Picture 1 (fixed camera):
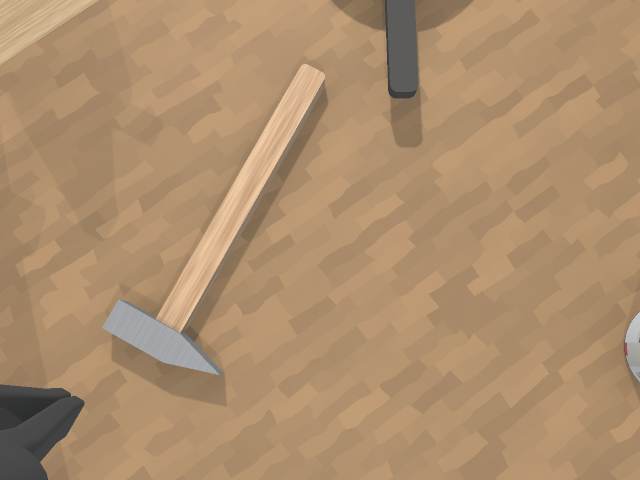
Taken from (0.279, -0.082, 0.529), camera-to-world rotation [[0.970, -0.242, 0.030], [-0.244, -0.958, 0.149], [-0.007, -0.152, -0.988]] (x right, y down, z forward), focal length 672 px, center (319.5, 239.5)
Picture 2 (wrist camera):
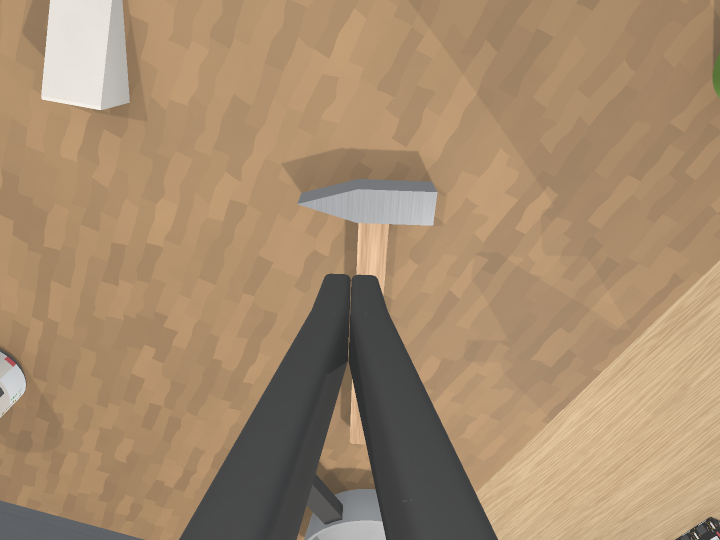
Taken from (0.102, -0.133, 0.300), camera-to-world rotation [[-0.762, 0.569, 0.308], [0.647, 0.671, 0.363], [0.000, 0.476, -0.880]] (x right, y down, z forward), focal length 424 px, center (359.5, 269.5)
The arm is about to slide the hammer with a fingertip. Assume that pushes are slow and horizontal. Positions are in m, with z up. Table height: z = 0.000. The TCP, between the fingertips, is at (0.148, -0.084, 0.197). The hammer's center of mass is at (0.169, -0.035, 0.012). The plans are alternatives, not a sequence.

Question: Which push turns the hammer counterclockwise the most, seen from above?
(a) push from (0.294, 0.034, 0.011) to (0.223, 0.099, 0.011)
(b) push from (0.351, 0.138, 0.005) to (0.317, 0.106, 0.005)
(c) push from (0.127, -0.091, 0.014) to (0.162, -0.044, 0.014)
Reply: (a)

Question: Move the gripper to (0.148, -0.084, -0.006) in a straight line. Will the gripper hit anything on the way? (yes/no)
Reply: yes

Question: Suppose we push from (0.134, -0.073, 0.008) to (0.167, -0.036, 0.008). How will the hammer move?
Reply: It slides along with almost no turn.

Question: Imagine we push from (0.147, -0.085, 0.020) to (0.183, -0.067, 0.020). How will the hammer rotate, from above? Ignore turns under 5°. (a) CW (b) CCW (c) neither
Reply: b

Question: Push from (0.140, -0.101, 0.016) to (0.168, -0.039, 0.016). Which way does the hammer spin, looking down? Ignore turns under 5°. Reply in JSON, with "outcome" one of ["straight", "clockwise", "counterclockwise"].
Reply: {"outcome": "straight"}
